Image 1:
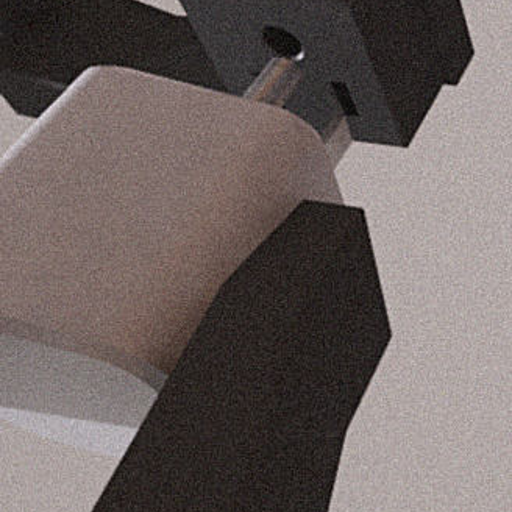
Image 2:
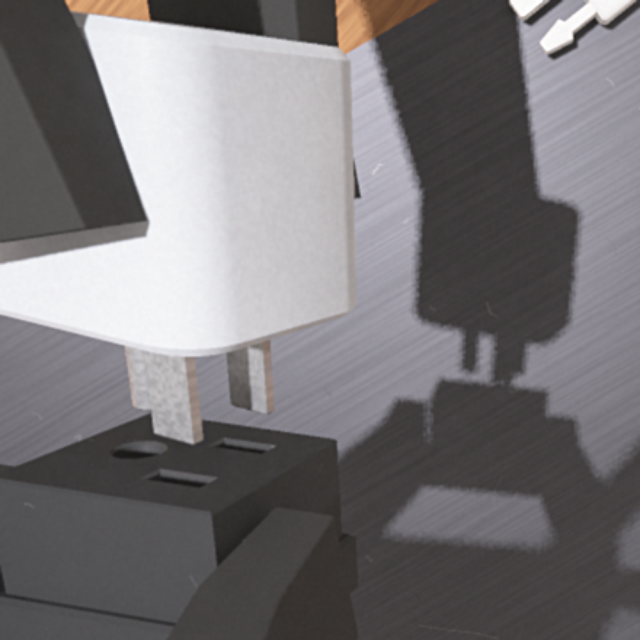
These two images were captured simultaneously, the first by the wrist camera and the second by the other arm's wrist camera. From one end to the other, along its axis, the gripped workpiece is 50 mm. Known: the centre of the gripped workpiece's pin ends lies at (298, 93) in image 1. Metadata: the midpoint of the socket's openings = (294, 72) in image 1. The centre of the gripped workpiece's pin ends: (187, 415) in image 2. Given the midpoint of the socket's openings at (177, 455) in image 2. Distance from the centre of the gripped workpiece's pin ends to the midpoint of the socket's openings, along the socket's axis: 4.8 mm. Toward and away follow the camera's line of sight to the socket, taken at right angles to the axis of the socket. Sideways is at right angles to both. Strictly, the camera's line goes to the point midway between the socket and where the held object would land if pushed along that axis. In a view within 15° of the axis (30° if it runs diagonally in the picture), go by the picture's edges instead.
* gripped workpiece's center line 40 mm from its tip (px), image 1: (125, 328)
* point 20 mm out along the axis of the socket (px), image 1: (222, 169)
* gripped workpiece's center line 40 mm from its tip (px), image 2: (154, 110)
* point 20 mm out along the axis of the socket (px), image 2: (160, 312)
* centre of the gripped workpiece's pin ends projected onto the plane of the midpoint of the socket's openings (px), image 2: (191, 447)
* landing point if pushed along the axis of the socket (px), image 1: (313, 72)
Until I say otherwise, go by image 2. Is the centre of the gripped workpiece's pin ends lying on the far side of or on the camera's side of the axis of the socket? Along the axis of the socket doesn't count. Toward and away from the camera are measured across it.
far side
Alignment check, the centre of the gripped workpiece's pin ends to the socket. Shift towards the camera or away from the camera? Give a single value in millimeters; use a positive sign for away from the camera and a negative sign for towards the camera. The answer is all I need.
-3
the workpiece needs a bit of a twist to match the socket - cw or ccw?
ccw
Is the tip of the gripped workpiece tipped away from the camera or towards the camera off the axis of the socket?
away
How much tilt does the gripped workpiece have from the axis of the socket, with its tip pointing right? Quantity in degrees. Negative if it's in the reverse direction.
0
